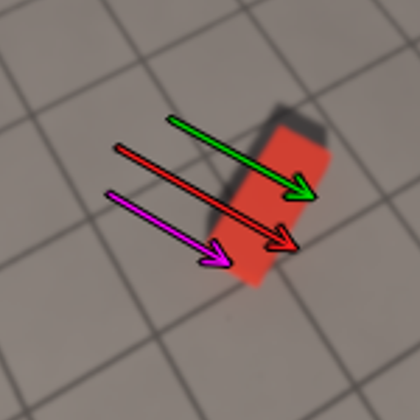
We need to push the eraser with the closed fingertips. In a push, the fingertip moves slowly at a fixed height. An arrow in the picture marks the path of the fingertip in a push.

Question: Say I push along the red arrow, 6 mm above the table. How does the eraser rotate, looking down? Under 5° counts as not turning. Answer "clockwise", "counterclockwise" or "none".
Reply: counterclockwise
